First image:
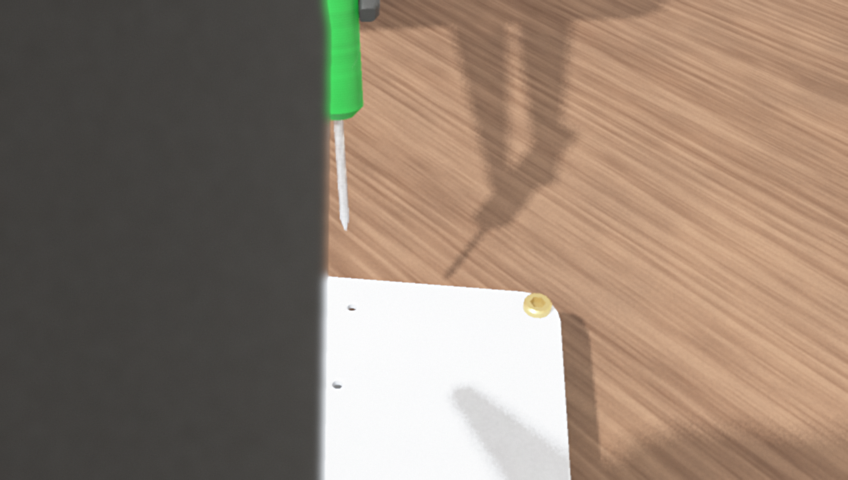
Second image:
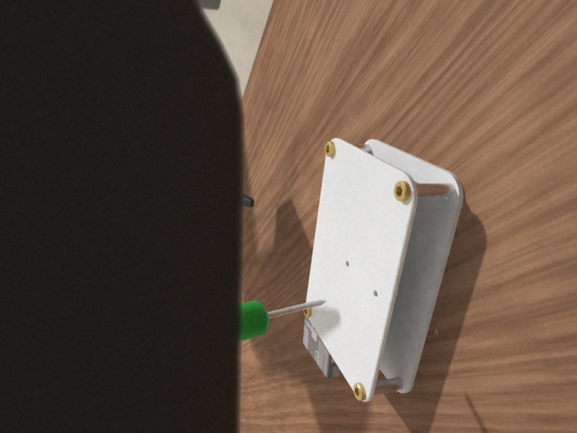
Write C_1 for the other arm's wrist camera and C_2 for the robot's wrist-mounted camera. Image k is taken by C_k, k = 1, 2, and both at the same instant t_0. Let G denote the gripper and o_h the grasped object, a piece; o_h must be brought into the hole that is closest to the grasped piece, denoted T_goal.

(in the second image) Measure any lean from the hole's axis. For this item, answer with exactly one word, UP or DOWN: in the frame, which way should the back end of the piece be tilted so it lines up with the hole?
UP
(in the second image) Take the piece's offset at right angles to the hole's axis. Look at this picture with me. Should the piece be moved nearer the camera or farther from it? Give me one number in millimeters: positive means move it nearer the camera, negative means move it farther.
-2.8 mm
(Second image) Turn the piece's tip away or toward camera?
toward
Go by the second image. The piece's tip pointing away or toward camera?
away
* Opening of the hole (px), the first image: (352, 306)
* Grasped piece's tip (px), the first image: (345, 230)
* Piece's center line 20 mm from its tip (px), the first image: (339, 144)
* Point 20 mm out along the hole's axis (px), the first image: (350, 243)
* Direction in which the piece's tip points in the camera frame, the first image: [0.02, 0.90, 0.44]
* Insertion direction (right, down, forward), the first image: [-0.04, 0.75, 0.66]
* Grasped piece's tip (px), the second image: (326, 300)
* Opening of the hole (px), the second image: (375, 294)
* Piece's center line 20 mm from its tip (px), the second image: (280, 312)
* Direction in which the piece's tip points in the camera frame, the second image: [0.81, -0.07, 0.58]
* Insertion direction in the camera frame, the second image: [0.94, -0.04, 0.34]
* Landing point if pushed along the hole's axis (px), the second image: (379, 294)
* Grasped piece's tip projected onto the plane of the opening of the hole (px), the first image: (347, 298)
